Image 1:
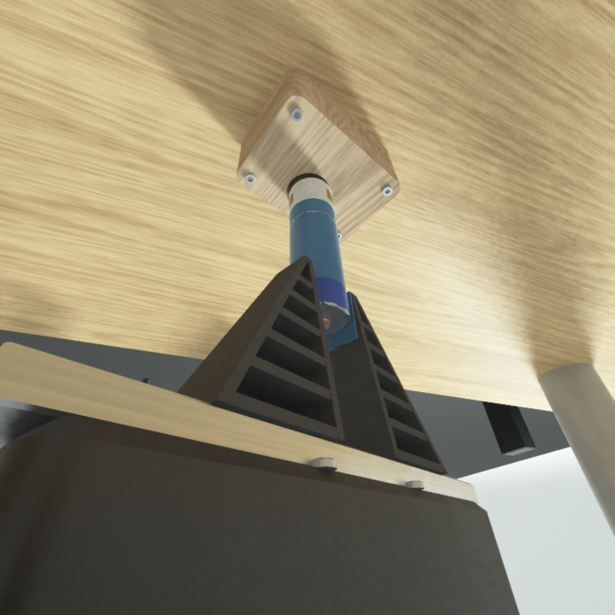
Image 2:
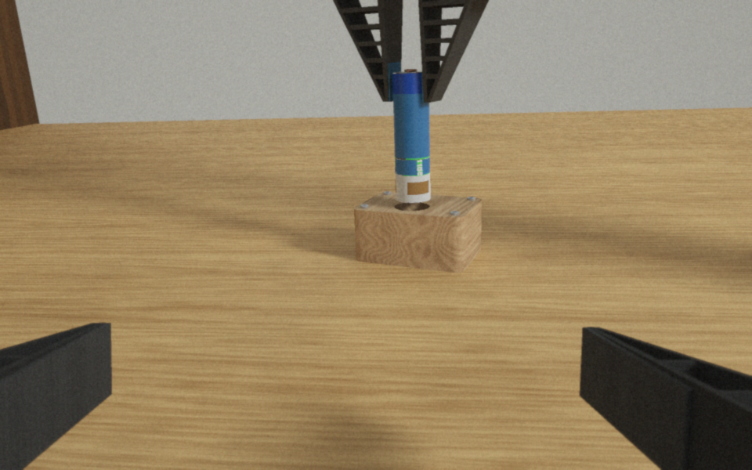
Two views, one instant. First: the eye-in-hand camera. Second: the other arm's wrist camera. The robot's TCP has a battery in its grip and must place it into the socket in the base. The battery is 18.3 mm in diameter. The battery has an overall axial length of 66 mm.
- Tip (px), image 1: (310, 196)
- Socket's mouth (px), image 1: (308, 193)
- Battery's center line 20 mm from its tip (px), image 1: (312, 227)
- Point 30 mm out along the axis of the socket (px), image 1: (311, 239)
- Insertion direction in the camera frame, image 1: [-0.04, -0.79, 0.61]
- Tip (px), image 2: (412, 199)
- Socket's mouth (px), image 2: (412, 206)
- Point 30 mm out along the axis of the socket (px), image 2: (411, 149)
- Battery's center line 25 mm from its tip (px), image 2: (412, 152)
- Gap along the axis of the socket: 4 mm
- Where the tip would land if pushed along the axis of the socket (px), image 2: (413, 206)
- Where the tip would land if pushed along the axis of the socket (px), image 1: (310, 191)
